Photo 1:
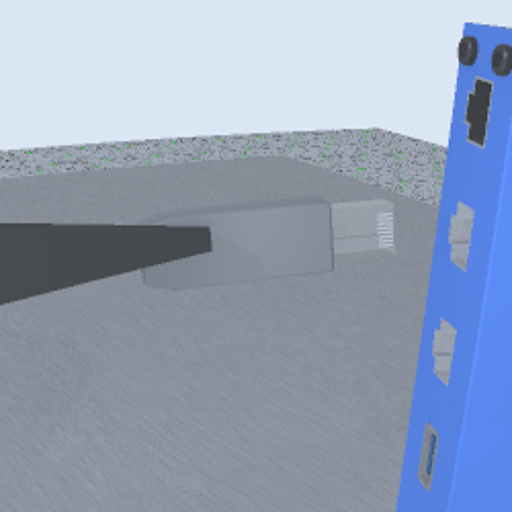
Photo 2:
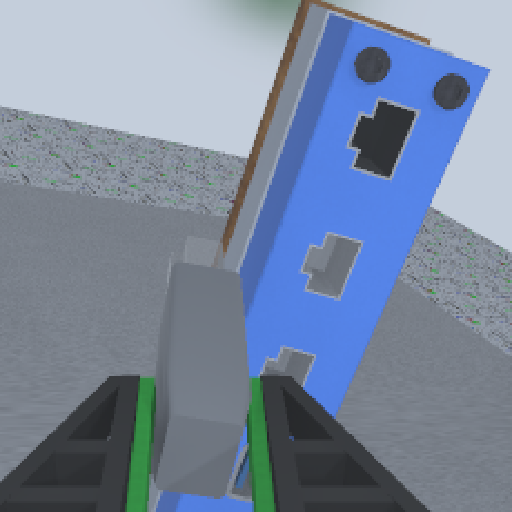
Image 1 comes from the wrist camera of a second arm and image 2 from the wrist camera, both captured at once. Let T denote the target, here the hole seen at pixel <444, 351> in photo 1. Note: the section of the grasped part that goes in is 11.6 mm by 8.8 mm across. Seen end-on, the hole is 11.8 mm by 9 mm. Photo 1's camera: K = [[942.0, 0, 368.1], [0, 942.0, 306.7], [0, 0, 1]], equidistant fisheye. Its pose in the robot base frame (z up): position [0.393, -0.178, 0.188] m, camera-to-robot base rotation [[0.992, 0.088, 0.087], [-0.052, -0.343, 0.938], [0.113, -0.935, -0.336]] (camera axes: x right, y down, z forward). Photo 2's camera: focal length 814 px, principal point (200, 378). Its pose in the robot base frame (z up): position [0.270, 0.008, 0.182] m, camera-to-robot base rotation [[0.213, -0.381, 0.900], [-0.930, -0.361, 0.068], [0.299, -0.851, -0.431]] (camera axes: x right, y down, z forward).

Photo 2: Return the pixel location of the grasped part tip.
(198, 266)

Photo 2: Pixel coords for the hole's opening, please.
(288, 376)

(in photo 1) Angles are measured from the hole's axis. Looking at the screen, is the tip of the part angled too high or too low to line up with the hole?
Too high

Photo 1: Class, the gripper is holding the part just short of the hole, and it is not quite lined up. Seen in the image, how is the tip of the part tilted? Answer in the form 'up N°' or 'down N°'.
up 6°

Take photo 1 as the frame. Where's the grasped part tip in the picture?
(390, 226)

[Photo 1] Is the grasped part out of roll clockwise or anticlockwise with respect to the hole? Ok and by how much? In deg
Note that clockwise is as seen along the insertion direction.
anticlockwise, 6°

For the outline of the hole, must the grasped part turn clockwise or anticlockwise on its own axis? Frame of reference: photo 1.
clockwise

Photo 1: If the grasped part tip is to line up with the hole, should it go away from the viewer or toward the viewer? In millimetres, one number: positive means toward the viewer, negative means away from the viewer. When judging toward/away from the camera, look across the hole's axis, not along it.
18.0

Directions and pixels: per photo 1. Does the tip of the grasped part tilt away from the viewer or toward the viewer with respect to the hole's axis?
toward

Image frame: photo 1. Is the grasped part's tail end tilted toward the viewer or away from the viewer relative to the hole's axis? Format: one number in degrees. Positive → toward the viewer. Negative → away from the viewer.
-3

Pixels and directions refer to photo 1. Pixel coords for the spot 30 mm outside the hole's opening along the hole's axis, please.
(306, 355)

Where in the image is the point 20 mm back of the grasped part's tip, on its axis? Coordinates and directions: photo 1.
(304, 235)

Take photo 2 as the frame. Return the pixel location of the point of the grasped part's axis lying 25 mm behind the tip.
(198, 335)

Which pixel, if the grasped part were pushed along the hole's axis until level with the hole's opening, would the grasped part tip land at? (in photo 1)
(411, 226)

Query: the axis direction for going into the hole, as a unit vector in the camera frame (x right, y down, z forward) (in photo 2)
[-0.05, -0.47, 0.88]

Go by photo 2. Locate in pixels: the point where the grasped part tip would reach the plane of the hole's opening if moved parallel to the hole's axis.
(197, 257)

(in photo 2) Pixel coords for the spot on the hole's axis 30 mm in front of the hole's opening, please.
(313, 455)

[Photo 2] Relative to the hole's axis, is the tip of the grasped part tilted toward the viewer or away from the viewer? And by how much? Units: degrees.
toward, 6°

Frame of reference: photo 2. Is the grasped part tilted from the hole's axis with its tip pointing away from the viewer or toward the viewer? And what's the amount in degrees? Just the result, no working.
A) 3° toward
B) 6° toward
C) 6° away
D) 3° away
B

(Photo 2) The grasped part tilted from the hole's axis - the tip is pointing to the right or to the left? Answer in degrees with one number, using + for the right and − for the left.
4

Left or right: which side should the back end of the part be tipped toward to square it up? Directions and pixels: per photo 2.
Right
